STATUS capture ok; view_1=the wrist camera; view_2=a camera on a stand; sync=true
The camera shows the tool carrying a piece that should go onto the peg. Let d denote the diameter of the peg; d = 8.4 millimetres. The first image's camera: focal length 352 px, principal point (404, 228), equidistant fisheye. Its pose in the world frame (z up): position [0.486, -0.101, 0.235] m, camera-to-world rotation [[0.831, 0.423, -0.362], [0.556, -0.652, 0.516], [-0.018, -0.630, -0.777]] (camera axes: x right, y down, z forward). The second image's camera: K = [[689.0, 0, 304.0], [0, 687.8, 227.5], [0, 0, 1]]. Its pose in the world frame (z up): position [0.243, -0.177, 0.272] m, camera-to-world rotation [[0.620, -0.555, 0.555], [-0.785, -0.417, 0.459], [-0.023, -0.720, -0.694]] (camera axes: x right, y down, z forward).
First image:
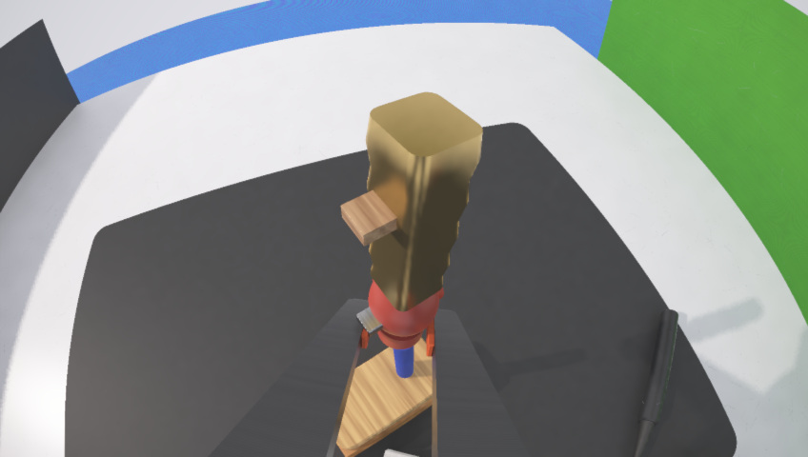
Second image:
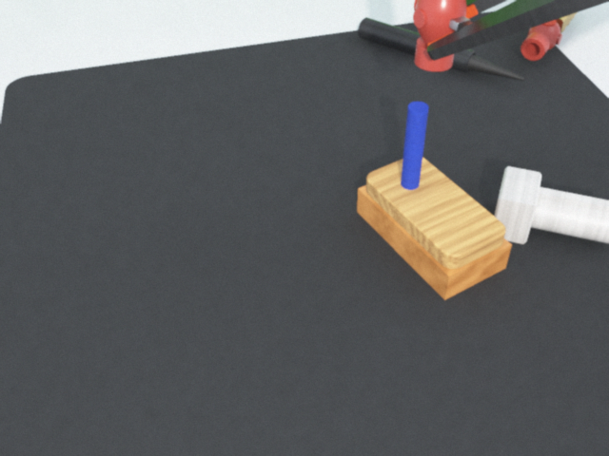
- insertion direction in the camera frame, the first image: [0.02, 0.63, 0.78]
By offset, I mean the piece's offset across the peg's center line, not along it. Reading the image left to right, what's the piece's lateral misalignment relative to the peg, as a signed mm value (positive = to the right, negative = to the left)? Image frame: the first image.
-0.8 mm
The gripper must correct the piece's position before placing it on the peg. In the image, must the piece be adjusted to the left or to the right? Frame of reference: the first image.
To the right
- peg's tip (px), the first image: (403, 340)
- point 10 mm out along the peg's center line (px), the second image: (420, 86)
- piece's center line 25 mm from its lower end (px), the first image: (404, 293)
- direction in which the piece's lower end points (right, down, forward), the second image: [-0.01, 0.77, 0.64]
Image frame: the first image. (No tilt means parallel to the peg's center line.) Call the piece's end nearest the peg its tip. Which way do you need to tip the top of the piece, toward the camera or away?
away
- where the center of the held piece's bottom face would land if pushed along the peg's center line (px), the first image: (401, 349)
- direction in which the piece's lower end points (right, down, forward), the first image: [-0.06, 0.61, 0.79]
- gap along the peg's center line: 20.7 mm
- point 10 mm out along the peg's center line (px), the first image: (402, 329)
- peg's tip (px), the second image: (418, 107)
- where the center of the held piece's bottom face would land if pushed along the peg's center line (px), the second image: (427, 108)
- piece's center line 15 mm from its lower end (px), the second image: (438, 26)
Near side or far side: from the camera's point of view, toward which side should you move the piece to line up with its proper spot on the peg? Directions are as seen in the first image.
Far side
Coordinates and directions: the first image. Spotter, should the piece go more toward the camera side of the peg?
No
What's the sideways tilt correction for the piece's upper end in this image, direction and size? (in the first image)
Left, 4°
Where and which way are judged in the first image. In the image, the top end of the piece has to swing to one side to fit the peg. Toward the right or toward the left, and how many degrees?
Toward the left, 4°
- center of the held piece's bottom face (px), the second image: (433, 63)
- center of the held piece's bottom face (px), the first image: (400, 328)
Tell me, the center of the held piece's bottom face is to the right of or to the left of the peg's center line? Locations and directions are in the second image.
right
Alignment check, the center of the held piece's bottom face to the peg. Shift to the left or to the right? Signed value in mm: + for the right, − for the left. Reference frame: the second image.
-3.9
